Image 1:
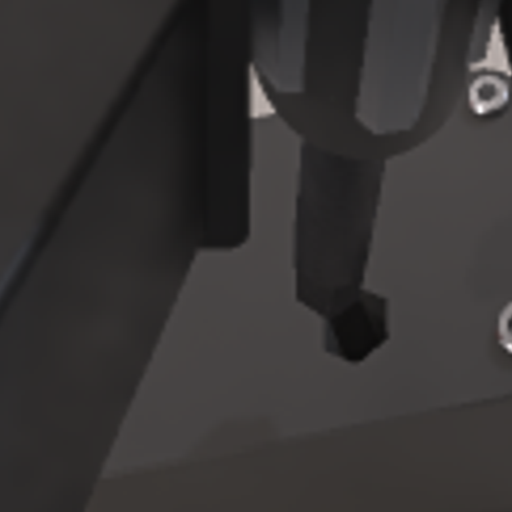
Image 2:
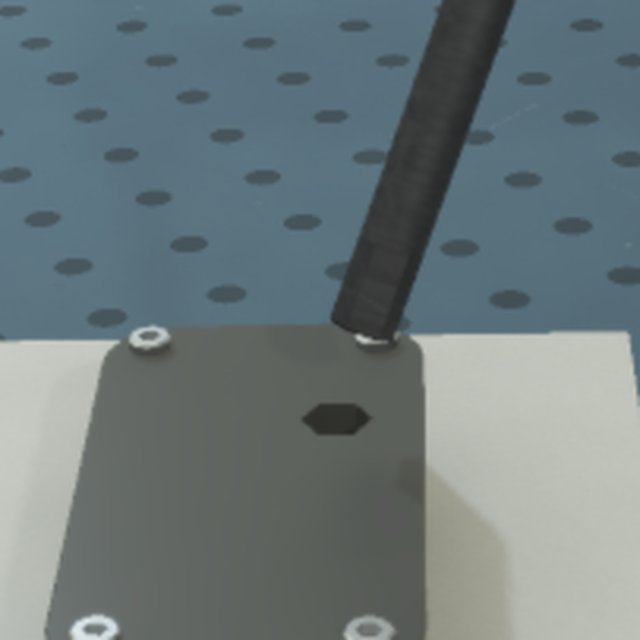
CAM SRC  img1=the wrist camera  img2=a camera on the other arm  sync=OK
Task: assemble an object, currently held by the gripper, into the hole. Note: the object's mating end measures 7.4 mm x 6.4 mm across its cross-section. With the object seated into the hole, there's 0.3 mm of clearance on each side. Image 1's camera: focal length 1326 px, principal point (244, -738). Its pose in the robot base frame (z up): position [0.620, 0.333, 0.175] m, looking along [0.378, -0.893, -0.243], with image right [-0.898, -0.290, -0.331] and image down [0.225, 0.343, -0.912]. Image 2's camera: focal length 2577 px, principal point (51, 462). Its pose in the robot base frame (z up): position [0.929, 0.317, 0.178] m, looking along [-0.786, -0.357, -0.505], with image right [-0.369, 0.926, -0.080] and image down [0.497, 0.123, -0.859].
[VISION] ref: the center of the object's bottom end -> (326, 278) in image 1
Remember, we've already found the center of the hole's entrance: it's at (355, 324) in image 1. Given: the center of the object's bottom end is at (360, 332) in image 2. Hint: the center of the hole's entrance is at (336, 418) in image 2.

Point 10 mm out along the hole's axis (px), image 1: (325, 256)
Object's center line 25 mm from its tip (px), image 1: (339, 182)
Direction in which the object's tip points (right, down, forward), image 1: [-0.01, 0.81, 0.59]
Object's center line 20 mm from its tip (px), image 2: (422, 158)
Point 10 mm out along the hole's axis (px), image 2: (334, 339)
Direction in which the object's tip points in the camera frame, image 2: [-0.31, 0.93, 0.21]
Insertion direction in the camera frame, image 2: [0.08, 0.86, 0.51]
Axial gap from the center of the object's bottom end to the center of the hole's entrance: 10.7 mm
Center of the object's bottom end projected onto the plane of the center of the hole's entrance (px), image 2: (362, 417)
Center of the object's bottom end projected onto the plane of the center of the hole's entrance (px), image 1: (359, 352)
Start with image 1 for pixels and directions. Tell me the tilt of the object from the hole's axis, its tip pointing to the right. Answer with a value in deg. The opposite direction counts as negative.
-10
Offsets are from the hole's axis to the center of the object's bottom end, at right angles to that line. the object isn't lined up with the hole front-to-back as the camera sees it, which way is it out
forward, toward the camera
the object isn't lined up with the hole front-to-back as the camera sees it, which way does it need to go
back, away from the camera
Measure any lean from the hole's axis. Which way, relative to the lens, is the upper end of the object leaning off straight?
Toward the lens
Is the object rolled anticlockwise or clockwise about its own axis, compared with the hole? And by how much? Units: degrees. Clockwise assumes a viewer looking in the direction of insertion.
0°
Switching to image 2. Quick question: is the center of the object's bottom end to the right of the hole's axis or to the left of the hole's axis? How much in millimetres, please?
2.9 mm right
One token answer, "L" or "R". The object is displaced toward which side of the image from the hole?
R
